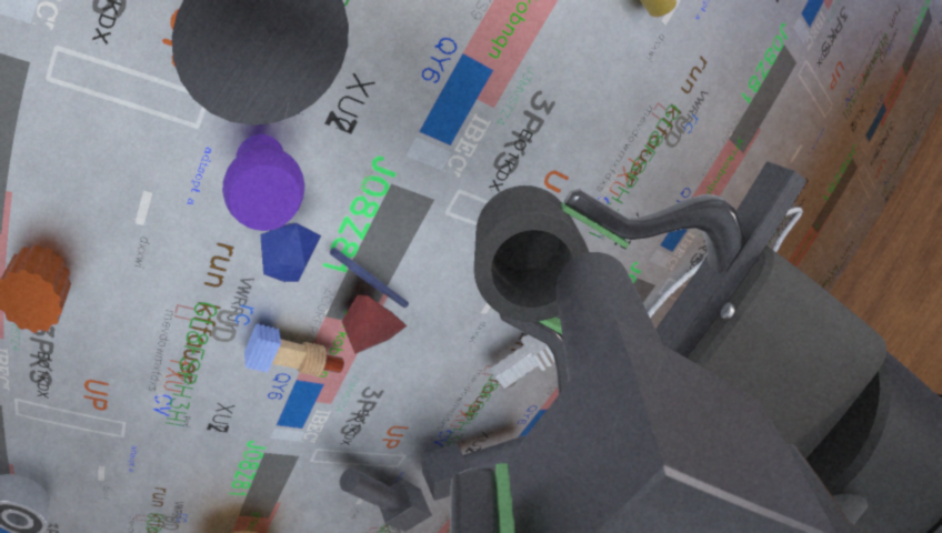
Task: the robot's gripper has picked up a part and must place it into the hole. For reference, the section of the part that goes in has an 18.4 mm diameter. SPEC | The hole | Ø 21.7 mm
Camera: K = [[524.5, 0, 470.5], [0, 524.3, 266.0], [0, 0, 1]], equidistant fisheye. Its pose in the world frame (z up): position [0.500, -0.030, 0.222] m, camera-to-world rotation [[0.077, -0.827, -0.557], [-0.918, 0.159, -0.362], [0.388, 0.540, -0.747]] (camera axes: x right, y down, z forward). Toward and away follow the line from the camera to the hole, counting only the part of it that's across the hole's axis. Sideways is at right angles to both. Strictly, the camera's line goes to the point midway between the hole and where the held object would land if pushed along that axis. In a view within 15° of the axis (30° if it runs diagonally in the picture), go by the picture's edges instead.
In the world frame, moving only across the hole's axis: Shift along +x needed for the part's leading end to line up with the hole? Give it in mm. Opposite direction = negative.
-0.8

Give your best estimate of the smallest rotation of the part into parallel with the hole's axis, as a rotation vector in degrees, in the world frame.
[4, -1, -1]

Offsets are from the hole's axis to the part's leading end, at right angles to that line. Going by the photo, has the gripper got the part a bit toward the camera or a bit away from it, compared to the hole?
A bit away from the camera, 5.6 mm.

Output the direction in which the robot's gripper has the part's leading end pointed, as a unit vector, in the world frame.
[-0.22, -0.48, -0.85]

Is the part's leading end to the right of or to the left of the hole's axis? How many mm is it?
12.8 mm right

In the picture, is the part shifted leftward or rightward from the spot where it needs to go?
It's shifted rightward.

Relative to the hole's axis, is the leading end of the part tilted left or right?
right

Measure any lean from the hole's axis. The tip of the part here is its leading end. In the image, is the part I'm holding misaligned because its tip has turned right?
Yes

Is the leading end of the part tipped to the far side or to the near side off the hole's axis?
far side

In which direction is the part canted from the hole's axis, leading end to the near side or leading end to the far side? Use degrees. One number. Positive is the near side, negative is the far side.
-1.9

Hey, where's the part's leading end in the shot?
(593, 287)

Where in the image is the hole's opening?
(532, 269)

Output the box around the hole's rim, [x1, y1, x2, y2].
[491, 230, 574, 307]

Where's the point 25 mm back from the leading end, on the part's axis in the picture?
(608, 336)

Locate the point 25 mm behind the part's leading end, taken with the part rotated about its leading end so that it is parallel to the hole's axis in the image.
(616, 337)

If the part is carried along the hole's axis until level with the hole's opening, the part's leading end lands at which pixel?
(585, 271)
